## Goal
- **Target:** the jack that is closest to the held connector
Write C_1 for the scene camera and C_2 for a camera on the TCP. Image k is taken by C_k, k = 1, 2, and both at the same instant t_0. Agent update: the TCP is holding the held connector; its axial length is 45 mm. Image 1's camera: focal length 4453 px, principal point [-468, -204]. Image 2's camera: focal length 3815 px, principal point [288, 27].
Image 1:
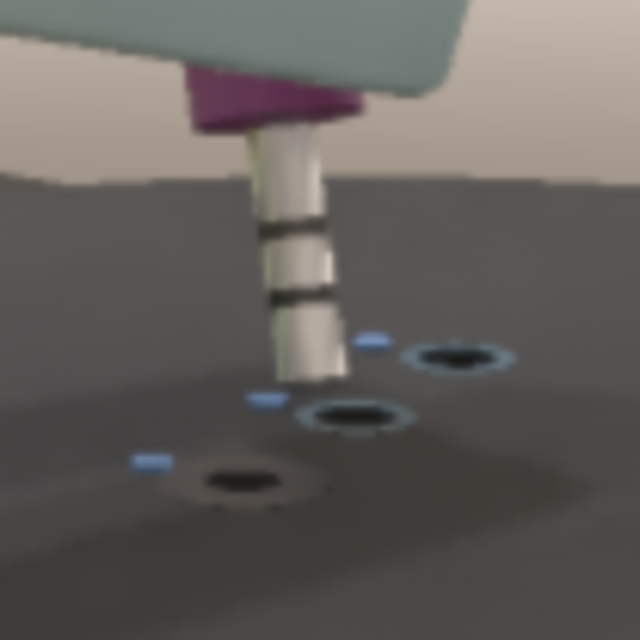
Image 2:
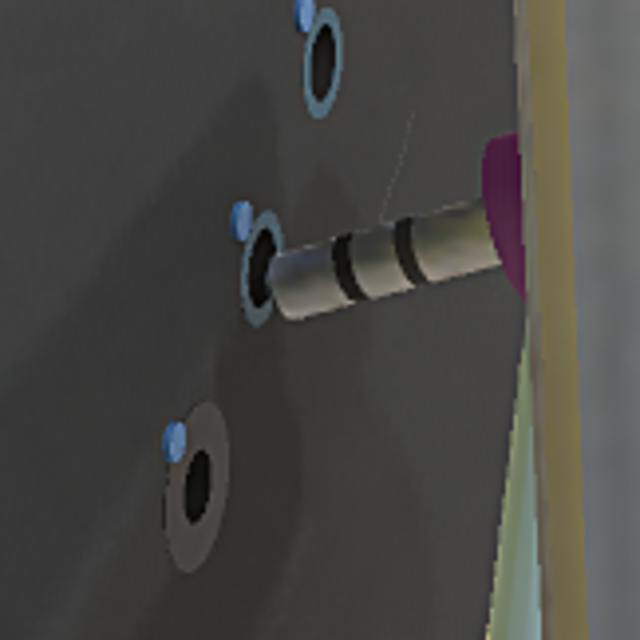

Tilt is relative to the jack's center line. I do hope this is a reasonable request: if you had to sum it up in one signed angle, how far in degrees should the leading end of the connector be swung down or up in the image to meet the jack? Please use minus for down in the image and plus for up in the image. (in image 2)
+19°

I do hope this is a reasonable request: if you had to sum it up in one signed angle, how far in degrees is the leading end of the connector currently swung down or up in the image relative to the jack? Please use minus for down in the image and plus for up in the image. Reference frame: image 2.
-19°

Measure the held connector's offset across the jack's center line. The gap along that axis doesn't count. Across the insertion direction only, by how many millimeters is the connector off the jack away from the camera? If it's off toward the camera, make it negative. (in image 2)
-2.1 mm

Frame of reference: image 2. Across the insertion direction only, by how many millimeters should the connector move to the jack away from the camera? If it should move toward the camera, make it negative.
+2.1 mm

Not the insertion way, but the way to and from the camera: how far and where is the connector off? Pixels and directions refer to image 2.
2.1 mm too close to the camera

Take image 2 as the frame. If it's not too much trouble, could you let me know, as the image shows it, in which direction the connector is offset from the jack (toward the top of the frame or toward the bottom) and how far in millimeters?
Toward the bottom of the frame, 1.0 mm

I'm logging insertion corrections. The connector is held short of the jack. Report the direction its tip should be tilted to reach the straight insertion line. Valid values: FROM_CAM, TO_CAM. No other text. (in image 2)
TO_CAM
